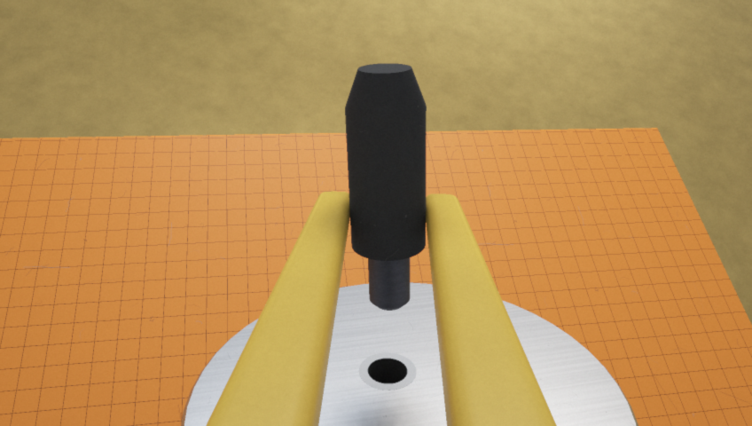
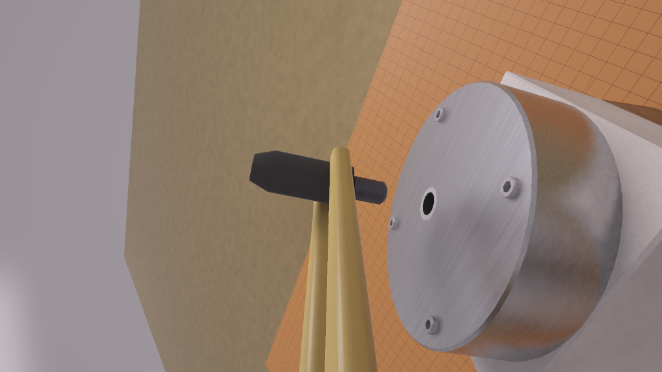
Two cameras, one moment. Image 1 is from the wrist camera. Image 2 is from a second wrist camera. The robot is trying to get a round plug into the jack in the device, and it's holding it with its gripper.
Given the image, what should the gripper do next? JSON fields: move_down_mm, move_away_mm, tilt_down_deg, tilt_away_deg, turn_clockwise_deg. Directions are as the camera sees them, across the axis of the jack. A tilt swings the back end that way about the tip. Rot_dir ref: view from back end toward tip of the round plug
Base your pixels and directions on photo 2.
{"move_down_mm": 0.1, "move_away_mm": 0.1, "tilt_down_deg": -1, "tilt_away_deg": -3, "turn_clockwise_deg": 0}
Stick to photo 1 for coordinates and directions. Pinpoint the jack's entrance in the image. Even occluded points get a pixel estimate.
(387, 370)
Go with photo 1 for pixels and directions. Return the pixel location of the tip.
(389, 302)
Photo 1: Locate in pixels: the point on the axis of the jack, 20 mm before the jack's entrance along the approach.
(389, 294)
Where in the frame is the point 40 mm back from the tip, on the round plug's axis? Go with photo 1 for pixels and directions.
(385, 118)
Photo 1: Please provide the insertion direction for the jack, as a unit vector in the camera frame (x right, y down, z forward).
[-0.01, 0.91, 0.42]
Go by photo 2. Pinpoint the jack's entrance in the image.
(428, 203)
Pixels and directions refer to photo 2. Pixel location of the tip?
(384, 193)
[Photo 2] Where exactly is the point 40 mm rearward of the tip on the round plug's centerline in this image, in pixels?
(278, 172)
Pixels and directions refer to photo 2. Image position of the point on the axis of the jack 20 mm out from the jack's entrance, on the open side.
(379, 192)
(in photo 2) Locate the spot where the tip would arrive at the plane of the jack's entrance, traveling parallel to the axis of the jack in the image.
(428, 203)
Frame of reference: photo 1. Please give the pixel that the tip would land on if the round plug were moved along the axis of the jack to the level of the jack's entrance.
(388, 370)
